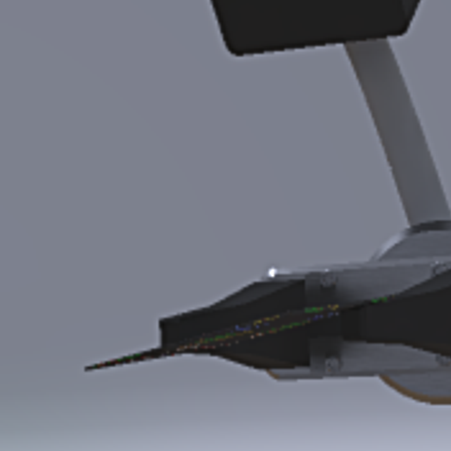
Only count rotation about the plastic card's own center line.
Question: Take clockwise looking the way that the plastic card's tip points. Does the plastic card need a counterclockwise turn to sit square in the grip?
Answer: yes

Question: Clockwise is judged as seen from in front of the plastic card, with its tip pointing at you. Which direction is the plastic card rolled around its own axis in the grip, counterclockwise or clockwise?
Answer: counterclockwise
